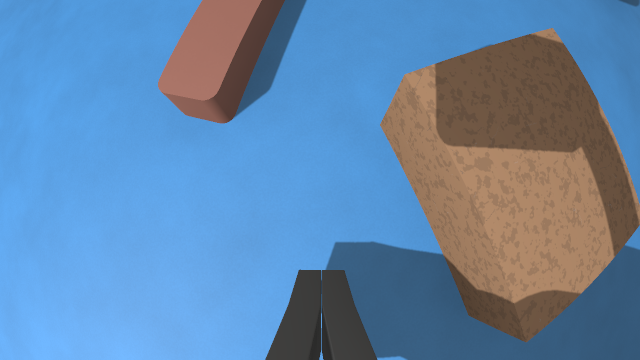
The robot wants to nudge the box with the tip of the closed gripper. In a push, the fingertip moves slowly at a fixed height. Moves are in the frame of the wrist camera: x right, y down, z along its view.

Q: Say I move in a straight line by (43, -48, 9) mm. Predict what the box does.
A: It slides, and turns clockwise by about 15° (seen from above).
